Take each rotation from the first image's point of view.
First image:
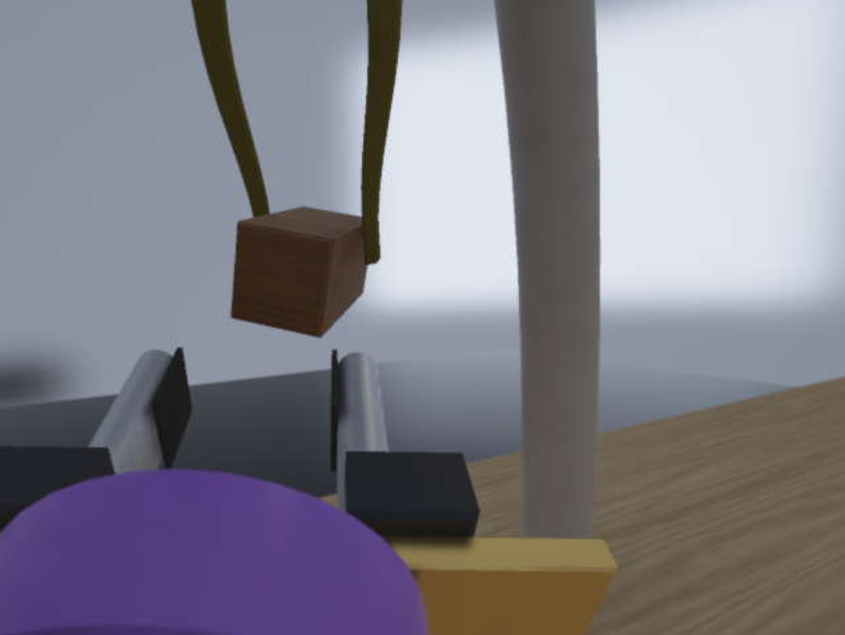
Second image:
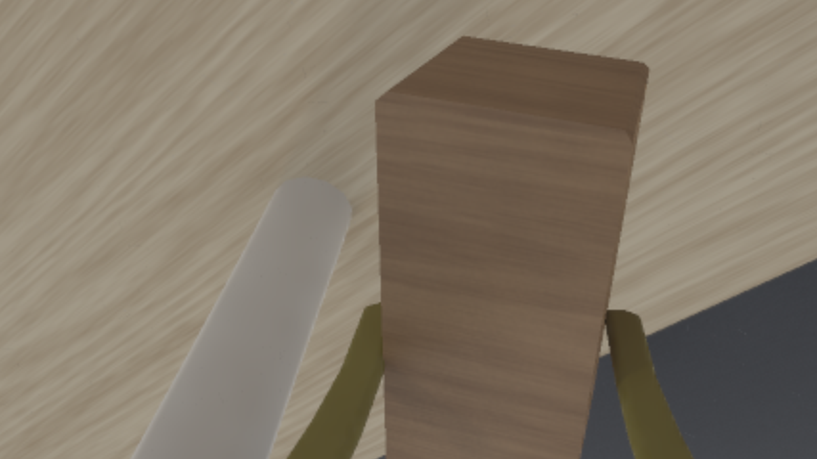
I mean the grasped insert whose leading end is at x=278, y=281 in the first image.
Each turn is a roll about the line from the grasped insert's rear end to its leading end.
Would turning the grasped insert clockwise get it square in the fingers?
No
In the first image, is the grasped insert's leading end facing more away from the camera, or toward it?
Toward
